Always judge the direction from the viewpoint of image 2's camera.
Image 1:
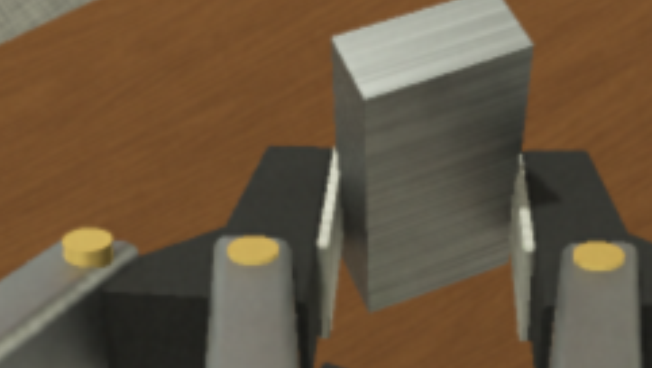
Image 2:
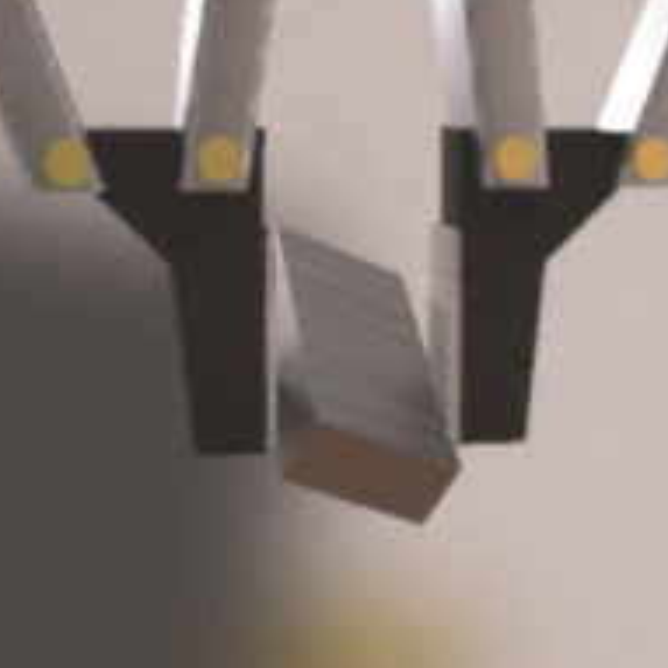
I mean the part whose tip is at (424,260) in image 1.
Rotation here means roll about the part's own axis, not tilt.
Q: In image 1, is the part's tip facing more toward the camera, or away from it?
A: away
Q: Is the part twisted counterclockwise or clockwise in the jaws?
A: clockwise
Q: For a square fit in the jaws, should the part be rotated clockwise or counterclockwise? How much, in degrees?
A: counterclockwise, 25°
